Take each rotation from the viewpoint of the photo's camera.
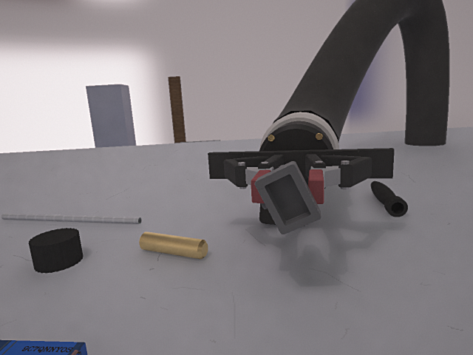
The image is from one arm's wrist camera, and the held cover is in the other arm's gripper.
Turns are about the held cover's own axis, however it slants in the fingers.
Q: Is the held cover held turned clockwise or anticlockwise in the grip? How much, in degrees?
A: 26° anticlockwise
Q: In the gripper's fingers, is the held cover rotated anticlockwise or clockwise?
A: Anticlockwise
